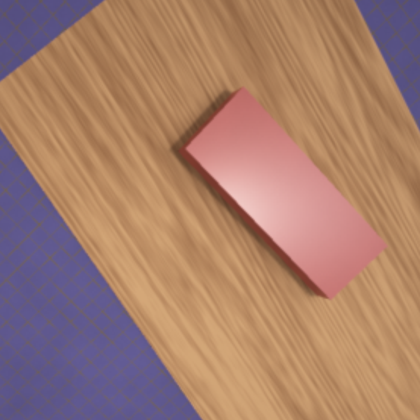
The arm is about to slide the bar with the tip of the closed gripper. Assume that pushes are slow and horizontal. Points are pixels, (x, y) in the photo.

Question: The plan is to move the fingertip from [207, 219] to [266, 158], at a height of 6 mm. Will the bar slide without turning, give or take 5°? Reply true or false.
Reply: false
